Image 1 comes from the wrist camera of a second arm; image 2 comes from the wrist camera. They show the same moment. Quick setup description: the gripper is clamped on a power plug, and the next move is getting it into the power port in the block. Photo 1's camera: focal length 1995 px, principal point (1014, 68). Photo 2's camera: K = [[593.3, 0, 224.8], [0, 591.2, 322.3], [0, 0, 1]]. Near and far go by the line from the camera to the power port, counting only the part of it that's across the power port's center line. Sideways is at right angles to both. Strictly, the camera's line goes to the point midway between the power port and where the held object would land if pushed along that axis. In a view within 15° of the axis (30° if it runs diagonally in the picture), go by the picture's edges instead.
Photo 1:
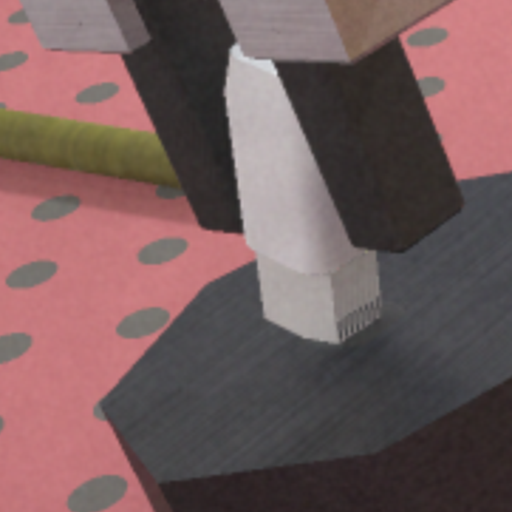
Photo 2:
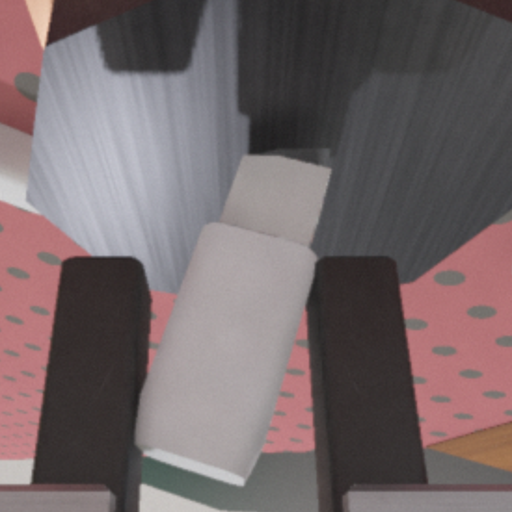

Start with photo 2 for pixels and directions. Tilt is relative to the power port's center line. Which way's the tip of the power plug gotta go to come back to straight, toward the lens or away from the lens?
Away

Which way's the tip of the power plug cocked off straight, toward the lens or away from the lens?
Toward

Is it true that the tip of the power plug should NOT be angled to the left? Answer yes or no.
no

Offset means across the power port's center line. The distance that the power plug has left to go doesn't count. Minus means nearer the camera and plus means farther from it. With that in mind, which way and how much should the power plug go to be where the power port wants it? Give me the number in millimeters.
+4.0 mm

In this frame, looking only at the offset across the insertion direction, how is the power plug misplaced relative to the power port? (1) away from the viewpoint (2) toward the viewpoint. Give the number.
2

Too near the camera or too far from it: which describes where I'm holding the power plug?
Too near the camera.
